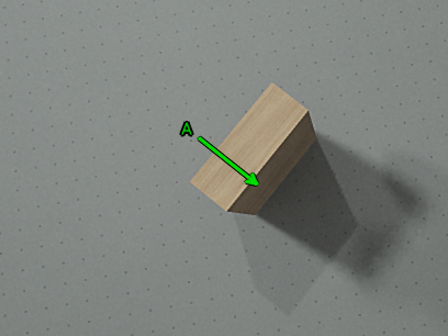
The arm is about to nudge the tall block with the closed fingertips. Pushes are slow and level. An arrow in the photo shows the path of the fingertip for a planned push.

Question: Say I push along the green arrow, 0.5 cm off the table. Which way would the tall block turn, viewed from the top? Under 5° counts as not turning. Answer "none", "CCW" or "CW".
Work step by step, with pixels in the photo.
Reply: The push goes from (199, 138) to (256, 183).
In the photo, it goes mostly right.
The center of mass is at (262, 156). Projected to the push's height, it's at (271, 164).
The push's line passes below the center of mass.
Pushing right, below the center of mass, turns it counterclockwise.
Answer: CCW
